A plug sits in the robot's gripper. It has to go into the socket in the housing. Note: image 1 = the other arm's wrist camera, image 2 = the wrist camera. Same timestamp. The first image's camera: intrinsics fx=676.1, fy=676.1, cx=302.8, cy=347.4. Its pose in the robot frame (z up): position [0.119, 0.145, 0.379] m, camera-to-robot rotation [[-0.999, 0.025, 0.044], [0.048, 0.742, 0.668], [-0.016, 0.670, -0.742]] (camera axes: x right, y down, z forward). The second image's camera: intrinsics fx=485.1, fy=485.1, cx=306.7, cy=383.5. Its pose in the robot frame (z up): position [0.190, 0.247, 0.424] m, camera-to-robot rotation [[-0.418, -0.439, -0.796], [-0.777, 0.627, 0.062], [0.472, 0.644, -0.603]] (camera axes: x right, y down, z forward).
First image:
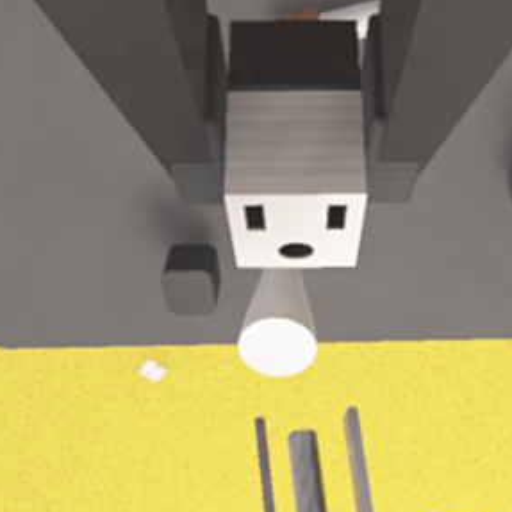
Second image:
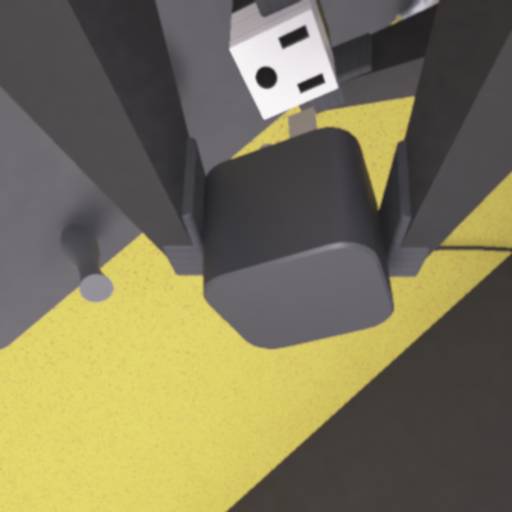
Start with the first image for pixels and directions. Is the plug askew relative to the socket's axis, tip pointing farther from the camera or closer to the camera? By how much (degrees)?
1° closer
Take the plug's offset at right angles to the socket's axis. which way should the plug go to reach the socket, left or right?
left
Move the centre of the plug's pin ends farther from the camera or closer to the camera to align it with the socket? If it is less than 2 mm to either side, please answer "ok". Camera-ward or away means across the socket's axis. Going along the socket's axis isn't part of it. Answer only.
ok
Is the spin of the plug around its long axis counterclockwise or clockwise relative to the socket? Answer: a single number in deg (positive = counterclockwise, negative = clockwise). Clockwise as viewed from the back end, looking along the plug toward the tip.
-2
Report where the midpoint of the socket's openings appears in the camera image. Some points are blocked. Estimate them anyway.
(296, 234)
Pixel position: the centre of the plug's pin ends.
(303, 423)
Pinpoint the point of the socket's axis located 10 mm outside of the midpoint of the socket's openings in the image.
(296, 290)
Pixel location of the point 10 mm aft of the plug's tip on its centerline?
(312, 491)
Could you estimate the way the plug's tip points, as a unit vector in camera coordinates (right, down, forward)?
[-0.13, -0.94, 0.31]
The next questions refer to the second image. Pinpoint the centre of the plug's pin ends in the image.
(290, 142)
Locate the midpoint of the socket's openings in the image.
(285, 69)
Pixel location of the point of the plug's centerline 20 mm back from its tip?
(295, 205)
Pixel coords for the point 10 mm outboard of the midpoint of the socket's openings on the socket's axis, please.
(286, 89)
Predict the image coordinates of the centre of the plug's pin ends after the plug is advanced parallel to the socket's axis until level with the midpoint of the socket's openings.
(286, 71)
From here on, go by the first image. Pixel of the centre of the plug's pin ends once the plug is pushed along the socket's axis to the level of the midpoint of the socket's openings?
(300, 234)
